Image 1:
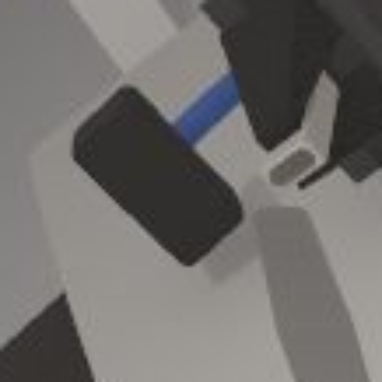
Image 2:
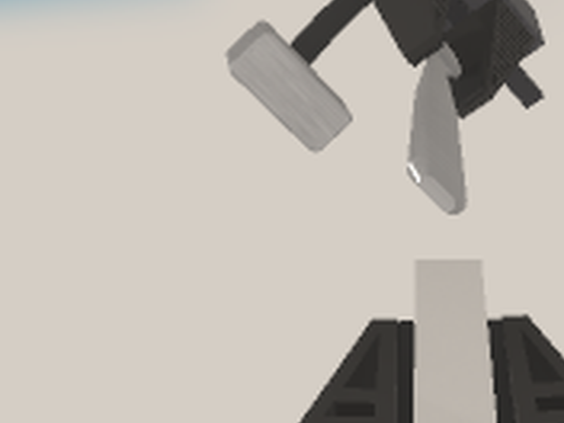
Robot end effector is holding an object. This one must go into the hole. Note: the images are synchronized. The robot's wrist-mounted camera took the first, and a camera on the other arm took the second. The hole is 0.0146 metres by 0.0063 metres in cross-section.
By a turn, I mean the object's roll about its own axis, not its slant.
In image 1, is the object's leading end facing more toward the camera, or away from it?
away
